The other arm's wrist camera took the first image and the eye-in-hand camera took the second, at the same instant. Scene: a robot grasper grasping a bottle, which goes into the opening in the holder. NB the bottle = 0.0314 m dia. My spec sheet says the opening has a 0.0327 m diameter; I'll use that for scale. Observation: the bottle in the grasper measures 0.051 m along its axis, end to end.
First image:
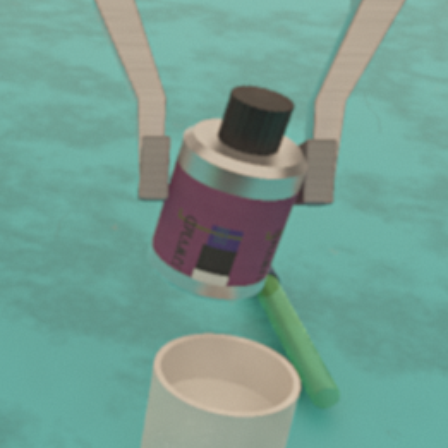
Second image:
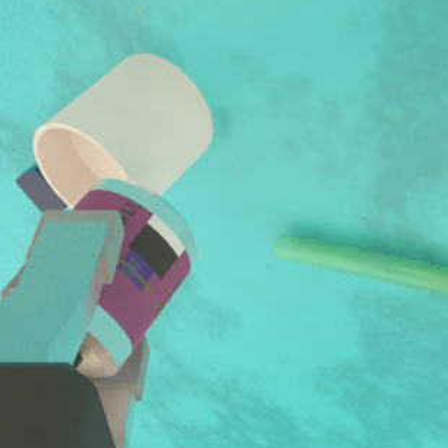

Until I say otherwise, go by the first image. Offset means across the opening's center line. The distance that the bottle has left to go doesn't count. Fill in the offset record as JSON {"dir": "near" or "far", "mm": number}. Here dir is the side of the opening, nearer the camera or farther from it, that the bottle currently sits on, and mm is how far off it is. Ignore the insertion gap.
{"dir": "far", "mm": 30}
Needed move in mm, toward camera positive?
30 mm
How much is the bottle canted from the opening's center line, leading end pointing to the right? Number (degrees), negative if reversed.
-7.3
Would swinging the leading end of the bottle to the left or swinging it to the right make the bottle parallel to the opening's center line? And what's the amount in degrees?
Right, 7.3 deg
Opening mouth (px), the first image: [226, 372]
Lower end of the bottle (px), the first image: [203, 273]
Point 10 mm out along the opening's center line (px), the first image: [233, 340]
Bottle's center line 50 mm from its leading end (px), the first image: [261, 101]
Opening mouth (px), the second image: [85, 179]
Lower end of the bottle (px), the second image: [149, 220]
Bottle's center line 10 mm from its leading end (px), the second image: [126, 249]
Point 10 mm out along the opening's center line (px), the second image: [61, 200]
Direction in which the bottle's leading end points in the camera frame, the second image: [0.47, -0.76, 0.46]
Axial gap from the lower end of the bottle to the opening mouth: 11 mm
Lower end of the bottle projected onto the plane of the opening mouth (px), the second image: [173, 195]
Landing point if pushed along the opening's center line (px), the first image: [197, 306]
